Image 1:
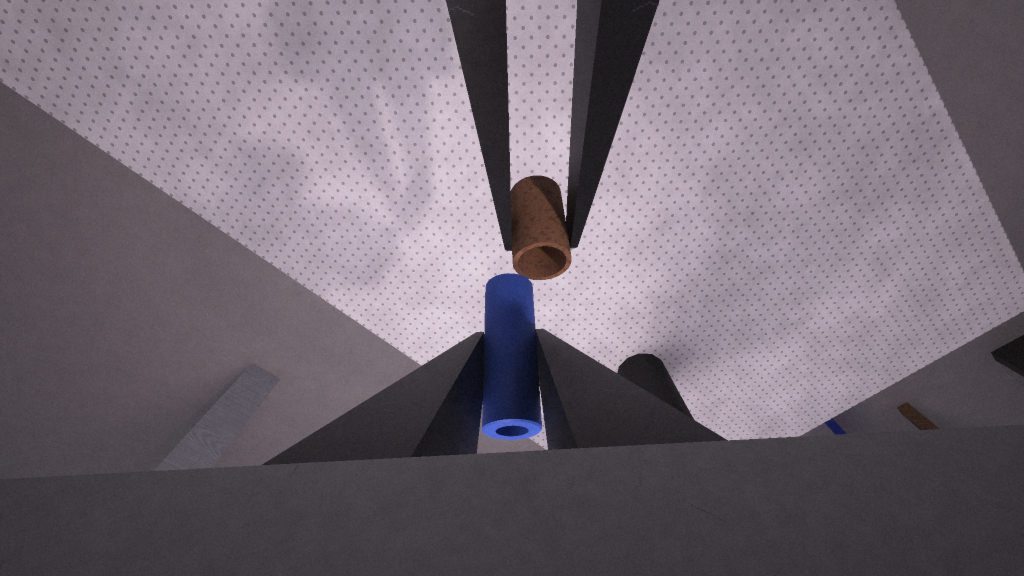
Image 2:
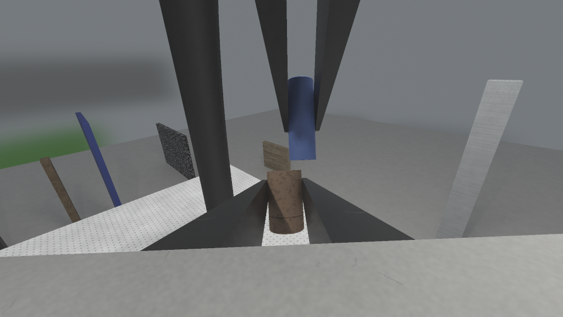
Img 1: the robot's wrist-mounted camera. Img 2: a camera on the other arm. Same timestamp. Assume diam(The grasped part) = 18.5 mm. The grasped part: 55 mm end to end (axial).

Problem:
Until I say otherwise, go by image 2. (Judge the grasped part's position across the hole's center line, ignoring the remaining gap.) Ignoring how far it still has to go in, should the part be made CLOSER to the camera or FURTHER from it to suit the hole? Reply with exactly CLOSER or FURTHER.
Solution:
CLOSER

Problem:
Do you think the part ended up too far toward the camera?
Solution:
No

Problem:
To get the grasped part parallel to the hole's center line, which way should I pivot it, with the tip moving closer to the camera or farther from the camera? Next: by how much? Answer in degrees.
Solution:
closer, 1°
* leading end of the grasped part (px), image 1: (509, 288)
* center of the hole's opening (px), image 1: (542, 262)
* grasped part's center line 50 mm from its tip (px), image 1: (511, 414)
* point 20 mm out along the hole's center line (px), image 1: (546, 305)
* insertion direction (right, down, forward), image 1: [-0.04, -0.81, 0.58]
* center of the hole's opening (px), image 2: (283, 170)
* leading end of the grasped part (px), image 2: (302, 159)
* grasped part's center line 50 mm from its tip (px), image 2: (300, 88)
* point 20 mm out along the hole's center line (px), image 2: (282, 140)
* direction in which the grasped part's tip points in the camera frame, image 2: [0.03, 1.00, -0.01]
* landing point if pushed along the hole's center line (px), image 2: (303, 169)
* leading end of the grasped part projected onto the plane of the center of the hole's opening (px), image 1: (508, 274)

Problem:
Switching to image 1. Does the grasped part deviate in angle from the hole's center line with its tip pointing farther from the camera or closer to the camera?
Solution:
farther

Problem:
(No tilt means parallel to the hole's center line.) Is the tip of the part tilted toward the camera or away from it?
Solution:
away
